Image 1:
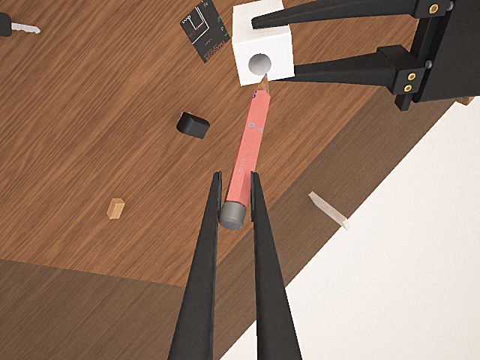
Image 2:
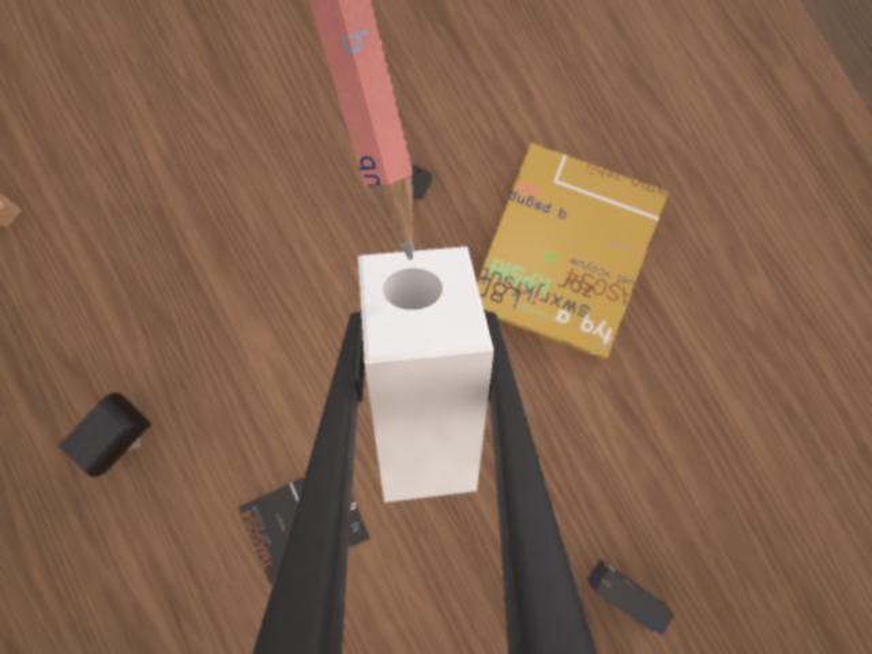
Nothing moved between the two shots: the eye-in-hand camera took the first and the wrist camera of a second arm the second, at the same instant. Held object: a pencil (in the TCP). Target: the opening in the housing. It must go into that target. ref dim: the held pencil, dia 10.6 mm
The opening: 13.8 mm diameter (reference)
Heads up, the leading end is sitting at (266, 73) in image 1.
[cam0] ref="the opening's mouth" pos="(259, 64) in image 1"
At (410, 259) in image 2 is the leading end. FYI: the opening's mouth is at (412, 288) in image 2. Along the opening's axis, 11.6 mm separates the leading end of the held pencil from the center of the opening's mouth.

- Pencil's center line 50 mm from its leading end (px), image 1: (249, 143)
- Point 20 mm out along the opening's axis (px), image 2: (410, 216)
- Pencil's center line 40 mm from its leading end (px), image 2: (355, 54)
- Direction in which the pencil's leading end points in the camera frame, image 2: [0.21, 0.80, 0.56]
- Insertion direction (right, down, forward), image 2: [0.00, 0.67, 0.74]
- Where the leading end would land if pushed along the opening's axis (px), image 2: (412, 298)
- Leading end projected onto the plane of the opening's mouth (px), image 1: (265, 64)
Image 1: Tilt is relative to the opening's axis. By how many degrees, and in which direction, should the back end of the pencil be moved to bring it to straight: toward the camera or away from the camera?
11.3°, toward the camera
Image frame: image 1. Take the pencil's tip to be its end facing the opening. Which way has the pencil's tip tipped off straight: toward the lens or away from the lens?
Toward the lens, by 11.3°.
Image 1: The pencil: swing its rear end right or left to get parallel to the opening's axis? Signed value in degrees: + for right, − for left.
13.9
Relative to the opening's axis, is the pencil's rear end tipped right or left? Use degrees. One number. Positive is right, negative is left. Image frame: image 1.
-13.9
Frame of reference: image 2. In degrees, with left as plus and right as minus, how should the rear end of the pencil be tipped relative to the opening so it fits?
-11.6°
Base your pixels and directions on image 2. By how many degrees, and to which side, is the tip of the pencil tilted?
11.6° to the right
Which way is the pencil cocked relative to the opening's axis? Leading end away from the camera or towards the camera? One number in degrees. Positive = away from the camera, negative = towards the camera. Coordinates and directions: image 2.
-13.7
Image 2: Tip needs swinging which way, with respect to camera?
Away from the camera.
